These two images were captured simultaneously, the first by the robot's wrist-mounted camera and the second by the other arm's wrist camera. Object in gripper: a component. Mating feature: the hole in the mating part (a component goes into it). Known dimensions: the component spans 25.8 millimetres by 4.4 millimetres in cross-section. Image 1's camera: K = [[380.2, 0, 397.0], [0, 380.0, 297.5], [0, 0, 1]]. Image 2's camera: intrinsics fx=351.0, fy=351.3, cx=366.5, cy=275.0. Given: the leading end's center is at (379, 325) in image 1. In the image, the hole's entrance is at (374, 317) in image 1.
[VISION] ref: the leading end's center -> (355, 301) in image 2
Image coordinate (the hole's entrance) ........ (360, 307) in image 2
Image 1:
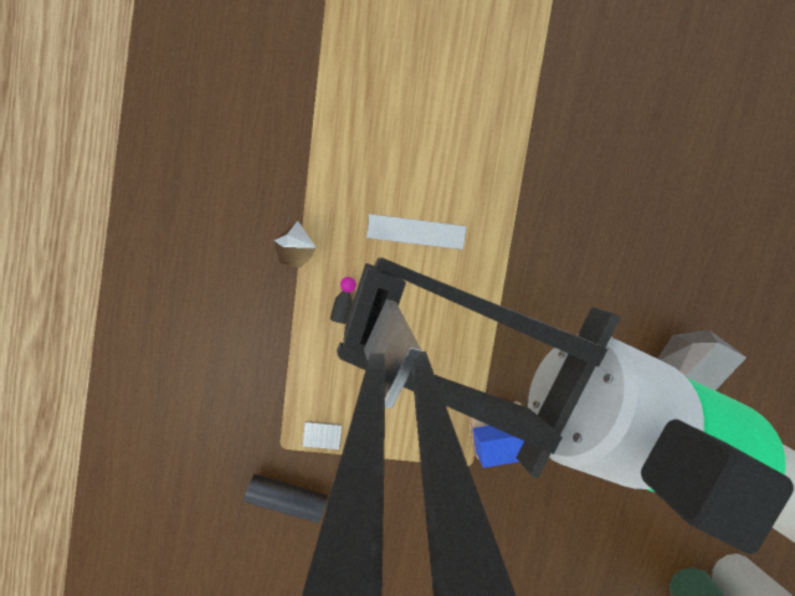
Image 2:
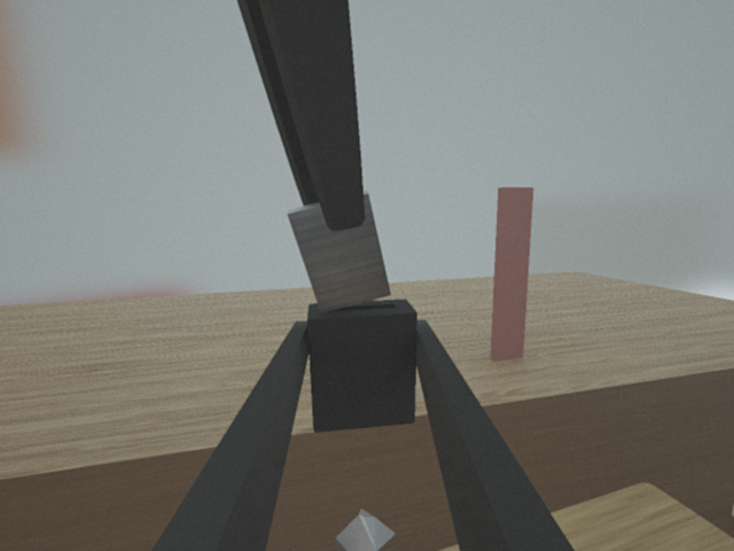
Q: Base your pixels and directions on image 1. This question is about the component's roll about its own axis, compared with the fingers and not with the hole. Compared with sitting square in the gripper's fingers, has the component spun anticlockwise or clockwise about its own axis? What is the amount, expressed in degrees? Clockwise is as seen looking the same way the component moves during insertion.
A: Clockwise, 26.0°
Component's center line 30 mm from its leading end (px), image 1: (396, 367)
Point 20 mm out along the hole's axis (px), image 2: (360, 254)
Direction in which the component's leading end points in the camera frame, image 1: [-0.24, -0.44, 0.87]
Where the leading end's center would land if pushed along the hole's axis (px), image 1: (379, 324)
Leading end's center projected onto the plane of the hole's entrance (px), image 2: (355, 310)
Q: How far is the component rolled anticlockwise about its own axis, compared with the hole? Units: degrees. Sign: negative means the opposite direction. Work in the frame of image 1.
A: -2.5
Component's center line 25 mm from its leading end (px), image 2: (337, 237)
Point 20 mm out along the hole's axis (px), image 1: (376, 328)
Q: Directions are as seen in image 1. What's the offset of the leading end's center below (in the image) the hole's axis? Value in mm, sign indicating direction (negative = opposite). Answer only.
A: 3
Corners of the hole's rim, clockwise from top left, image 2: (325, 307), (394, 303), (397, 307), (325, 311)
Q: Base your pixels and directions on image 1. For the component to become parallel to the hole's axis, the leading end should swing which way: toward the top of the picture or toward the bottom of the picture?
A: Down
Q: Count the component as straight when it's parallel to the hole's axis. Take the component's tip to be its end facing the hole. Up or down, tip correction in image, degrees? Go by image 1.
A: Down 17.1°
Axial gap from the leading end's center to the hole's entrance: 3 mm
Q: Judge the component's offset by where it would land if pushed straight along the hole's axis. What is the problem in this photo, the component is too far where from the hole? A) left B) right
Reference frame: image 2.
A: A
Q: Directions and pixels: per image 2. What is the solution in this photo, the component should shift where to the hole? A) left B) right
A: B
